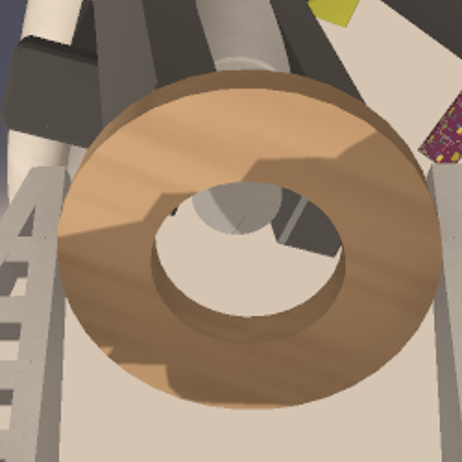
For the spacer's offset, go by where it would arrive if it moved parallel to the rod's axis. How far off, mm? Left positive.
-1.7 mm
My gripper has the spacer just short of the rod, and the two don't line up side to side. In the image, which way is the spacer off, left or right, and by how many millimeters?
Right, 1.7 mm
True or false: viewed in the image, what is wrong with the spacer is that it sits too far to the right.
True
